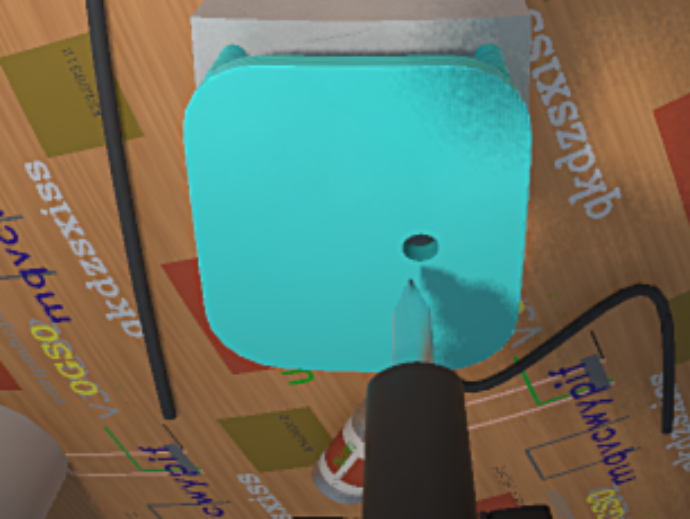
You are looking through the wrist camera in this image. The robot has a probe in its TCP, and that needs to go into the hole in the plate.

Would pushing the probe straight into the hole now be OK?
Not yet. Move the probe 1.7 mm right and 1.8 mm towards the camera. Then guide it straight in.
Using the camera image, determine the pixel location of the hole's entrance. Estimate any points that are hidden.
(420, 247)
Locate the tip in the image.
(410, 280)
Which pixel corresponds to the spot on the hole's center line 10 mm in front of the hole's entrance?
(421, 283)
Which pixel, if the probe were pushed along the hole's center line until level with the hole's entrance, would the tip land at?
(410, 256)
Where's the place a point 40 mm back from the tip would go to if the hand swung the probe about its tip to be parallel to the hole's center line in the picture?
(408, 468)
